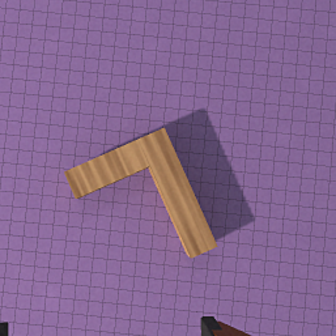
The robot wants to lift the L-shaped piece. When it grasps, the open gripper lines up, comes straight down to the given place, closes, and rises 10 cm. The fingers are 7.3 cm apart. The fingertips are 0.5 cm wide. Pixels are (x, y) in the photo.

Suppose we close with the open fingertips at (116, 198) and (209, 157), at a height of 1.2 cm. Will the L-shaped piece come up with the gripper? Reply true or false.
true
